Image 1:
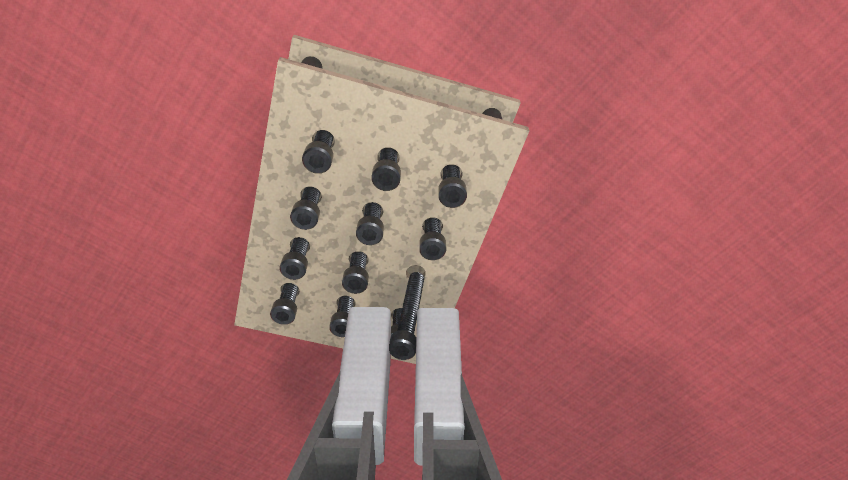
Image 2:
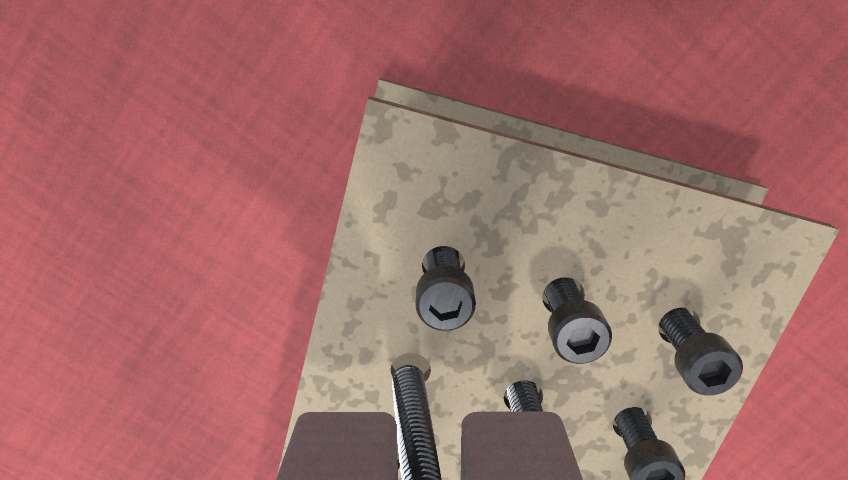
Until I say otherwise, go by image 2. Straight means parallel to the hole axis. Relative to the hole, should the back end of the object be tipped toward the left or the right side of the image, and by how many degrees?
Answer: Toward the left side, 6.2 degrees
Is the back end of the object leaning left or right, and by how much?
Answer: Right, 6.2°
